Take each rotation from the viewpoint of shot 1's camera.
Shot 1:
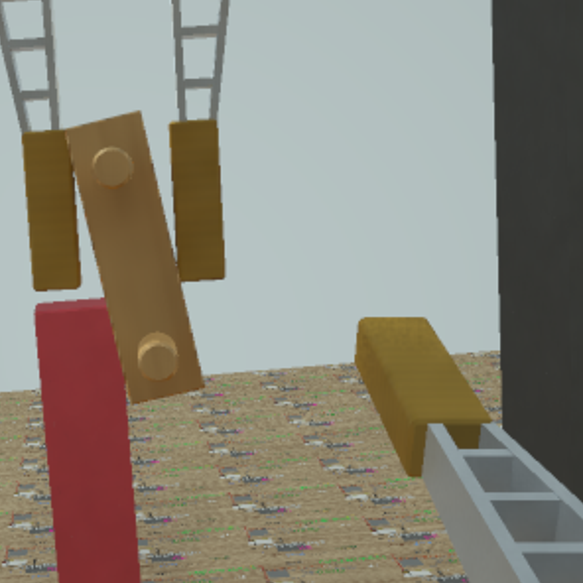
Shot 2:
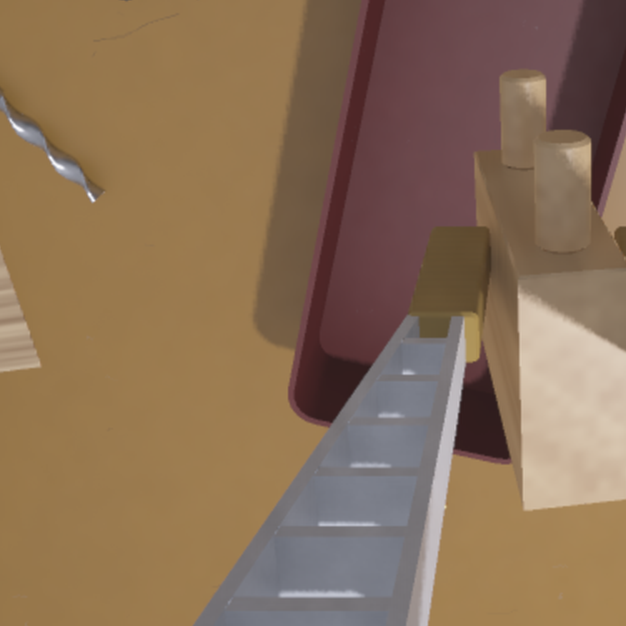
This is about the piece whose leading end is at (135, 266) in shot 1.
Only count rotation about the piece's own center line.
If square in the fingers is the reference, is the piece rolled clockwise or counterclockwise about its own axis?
Counterclockwise

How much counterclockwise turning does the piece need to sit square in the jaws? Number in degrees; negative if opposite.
-10

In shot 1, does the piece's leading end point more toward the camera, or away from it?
Toward
